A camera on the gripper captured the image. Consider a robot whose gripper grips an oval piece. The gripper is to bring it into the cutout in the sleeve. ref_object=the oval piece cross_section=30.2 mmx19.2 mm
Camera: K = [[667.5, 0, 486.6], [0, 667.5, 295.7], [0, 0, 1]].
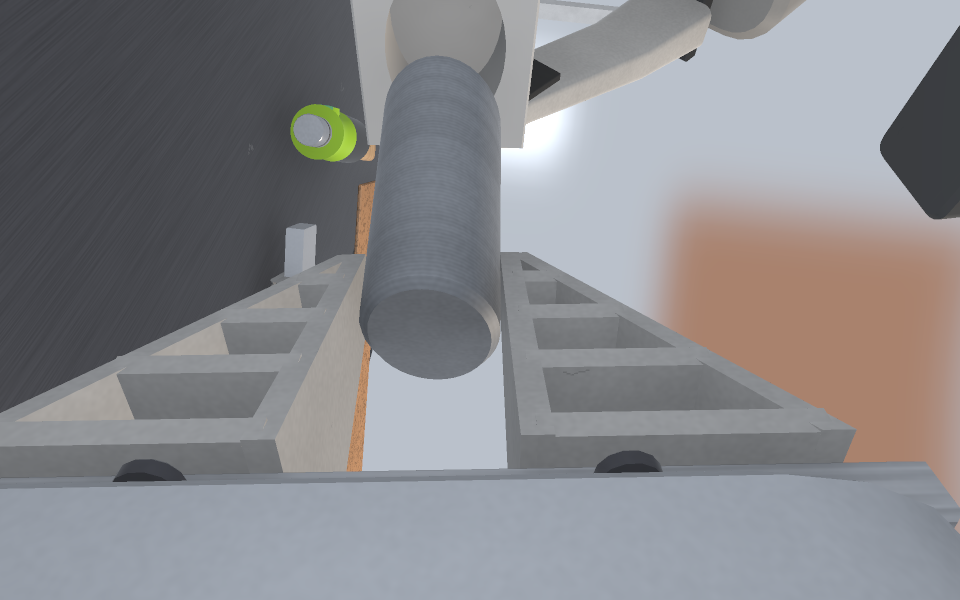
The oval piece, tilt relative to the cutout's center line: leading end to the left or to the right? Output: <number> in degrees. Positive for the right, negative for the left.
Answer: 1
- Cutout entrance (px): (445, 53)
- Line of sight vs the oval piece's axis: 46 degrees
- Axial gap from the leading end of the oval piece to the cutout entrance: 11.7 mm
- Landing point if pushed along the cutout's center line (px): (444, 81)

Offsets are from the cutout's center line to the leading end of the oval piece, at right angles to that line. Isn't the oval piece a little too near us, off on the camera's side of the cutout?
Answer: No

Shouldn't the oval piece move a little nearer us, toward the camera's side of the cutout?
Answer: Yes

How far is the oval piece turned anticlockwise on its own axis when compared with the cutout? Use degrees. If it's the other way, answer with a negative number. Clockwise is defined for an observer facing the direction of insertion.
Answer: 3

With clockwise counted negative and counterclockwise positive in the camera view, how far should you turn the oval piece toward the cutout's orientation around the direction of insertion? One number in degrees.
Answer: -3°
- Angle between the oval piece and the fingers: 27 degrees
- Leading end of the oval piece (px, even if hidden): (443, 123)

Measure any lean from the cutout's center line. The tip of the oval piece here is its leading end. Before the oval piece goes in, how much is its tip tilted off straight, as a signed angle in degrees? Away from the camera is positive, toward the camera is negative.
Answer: -7°
